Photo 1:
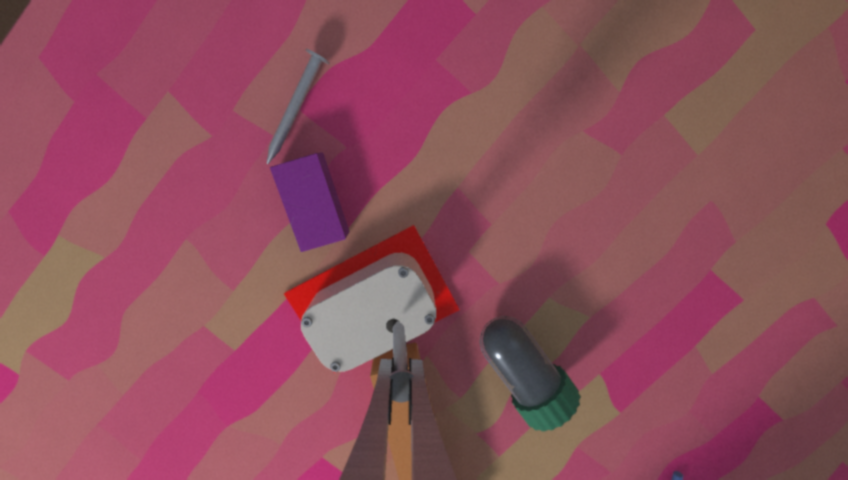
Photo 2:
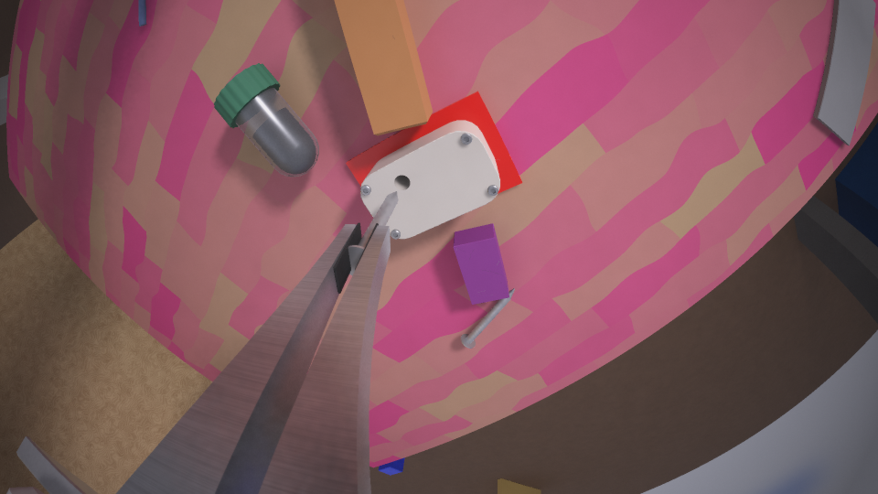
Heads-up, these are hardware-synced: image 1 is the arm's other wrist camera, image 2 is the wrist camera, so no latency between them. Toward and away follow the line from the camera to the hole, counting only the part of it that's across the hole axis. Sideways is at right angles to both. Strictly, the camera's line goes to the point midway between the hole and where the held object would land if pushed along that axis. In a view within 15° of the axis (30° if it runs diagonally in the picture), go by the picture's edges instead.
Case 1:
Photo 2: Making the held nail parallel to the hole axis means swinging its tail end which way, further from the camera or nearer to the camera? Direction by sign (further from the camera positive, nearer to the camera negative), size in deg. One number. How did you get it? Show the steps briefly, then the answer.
If it were straight, the held nail would be seen about 26° from end-on
It's seen about 27° from end-on
Its tail end leans 27 - 26 = 1° further from the camera, so its leading end points nearer to the camera
Final answer: -1
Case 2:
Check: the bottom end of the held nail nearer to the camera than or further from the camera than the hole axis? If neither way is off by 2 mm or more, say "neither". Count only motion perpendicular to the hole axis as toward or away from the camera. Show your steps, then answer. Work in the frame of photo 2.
Photo 2: leading end at x=396, y=191, hole at x=402, y=182
Photo 1: leading end at x=398, y=321, hole at x=393, y=325
Let g be the gap along the axis, d the offset away from photo 2's camera, and s the offset to the right in photo 2
s ≈ -0.7 mm
In photo 2 it looks 5.0 mm out along the axis: 0.41 g + 0.91 d = 5.0
In photo 1 it looks -2.2 mm out along the axis: 0.41 g - 0.85 d - 0.34 s = -2.2
Solving: g = 2.8 mm, d = 4.2 mm
Final answer: Further
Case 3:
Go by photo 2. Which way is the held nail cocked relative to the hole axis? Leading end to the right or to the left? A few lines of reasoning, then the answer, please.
Leading end at x=396, y=191
50 mm back along its center line: x=363, y=250
If it were straight, that would be at x=369, y=250
The difference has a component of 5.5 px to the left
At about 2.93 px/mm, that's 5.5 / 2.93 = 1.9 mm
Its tail end leans asin(1.9 / 50) = 2° that way, so its leading end points to the right
Final answer: Right
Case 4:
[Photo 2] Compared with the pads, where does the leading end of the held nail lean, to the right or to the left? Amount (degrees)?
Right, 2°
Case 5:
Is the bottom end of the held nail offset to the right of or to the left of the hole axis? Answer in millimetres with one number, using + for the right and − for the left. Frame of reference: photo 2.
-0.7
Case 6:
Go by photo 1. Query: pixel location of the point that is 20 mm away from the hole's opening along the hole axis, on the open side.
x=392, y=344
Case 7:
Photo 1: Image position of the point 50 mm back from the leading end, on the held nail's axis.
x=401, y=376
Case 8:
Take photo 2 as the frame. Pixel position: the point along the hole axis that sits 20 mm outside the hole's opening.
x=394, y=200
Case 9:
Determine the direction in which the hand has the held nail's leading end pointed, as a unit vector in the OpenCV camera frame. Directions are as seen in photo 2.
[0.12, -0.53, 0.84]
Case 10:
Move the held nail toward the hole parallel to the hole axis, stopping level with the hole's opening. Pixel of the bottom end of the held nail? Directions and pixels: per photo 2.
x=397, y=189
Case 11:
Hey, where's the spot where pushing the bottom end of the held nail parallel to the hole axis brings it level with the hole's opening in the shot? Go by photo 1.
x=398, y=319
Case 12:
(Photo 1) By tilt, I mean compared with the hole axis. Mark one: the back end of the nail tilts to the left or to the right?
right
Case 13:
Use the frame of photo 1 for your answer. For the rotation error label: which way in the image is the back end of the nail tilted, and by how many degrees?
Right, 2°
